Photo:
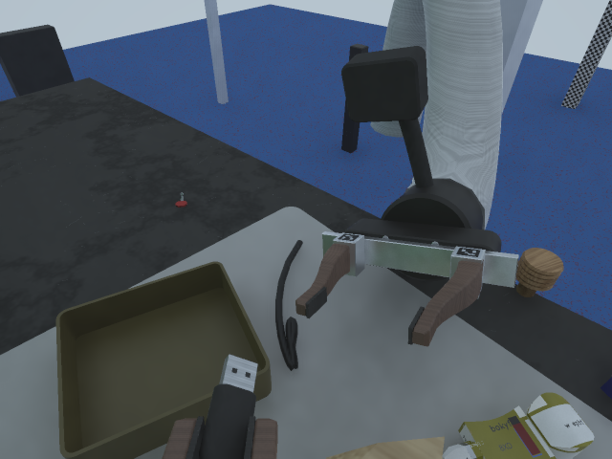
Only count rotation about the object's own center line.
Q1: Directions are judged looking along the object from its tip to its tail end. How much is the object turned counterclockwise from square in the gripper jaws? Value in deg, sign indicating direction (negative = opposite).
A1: 29
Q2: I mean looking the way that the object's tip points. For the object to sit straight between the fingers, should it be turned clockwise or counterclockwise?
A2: counterclockwise
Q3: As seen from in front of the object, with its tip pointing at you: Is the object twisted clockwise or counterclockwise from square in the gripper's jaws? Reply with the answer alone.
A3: counterclockwise
